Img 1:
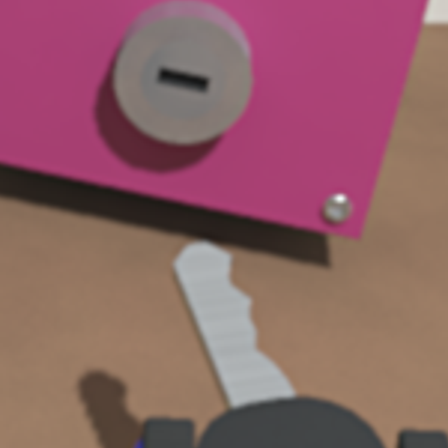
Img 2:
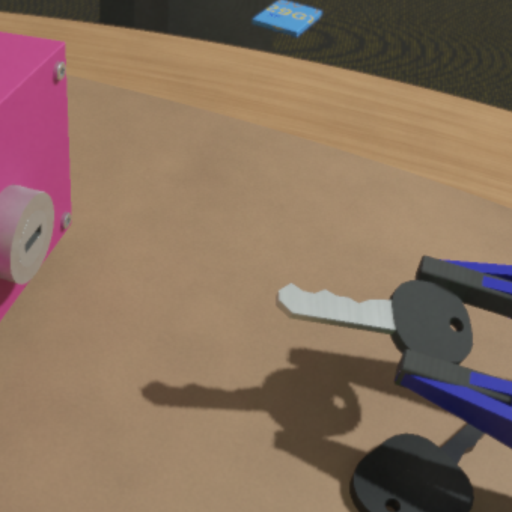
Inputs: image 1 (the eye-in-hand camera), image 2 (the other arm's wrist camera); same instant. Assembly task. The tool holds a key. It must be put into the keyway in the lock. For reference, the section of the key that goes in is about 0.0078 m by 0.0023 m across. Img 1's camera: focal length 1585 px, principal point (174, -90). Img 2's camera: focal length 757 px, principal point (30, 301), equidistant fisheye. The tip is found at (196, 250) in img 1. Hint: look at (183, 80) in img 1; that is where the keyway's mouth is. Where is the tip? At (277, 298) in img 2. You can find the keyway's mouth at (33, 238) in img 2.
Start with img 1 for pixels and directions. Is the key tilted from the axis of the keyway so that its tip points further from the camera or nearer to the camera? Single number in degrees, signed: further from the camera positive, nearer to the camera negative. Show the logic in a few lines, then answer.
Tip at (196, 250)
30 mm back along its center line: (272, 426)
If it were straight, that would be at (194, 385)
The difference has a component of 49.5 px further from the camera
At about 7.88 px/mm, that's 49.5 / 7.88 = 6.3 mm
Its tail end leans asin(6.3 / 30) = 12° that way, so its tip points nearer to the camera
=> -12
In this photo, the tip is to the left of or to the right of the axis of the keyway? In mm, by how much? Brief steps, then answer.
Tip at (196, 250), keyway at (183, 80)
Gap along the axis ≈ 57.8 mm
Pushed straight in, it lands at (198, 76)
Its miss has a component of 15.5 px to the right
Scale that way ≈ 6.15 px/mm
Offset = 15.5 / 6.15 = 2.5 mm
=> 2.5 mm right
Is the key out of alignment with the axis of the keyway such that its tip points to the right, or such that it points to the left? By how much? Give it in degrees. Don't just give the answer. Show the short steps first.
Tip at (196, 250)
30 mm back along its center line: (272, 426)
If it were straight, that would be at (194, 385)
The difference has a component of 80.5 px to the right
At about 9.06 px/mm, that's 80.5 / 9.06 = 8.9 mm
Its tail end leans asin(8.9 / 30) = 17° that way, so its tip points to the left
=> 17° left
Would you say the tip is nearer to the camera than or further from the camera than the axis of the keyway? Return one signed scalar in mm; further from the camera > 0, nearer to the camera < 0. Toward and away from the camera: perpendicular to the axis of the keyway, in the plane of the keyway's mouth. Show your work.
Img 1: tip at (196, 250), keyway at (183, 80)
Img 2: tip at (277, 298), keyway at (33, 238)
Let g be the gap along the axis, d the offset away from img 1's camera, and s the offset to the right in img 1
s ≈ 2.5 mm
In img 1 it looks 21.5 mm out along the axis: 0.38 g + 0.92 d - 0.01 s = 21.5
In img 2 it looks 53.7 mm out along the axis: 0.92 g + 0.32 d + 0.22 s = 53.7
Solving: g = 58.0 mm, d = -0.5 mm
=> -0.5
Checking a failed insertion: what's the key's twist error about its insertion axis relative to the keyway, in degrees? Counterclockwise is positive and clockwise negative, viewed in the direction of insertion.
10°
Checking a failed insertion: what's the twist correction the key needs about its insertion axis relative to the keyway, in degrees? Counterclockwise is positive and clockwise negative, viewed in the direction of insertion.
-10°
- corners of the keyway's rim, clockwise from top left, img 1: (159, 66), (210, 77), (206, 93), (155, 82)
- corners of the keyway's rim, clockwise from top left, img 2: (40, 223), (41, 232), (25, 254), (24, 244)
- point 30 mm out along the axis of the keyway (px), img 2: (153, 273)
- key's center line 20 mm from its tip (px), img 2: (360, 312)
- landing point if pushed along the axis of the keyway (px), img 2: (37, 228)
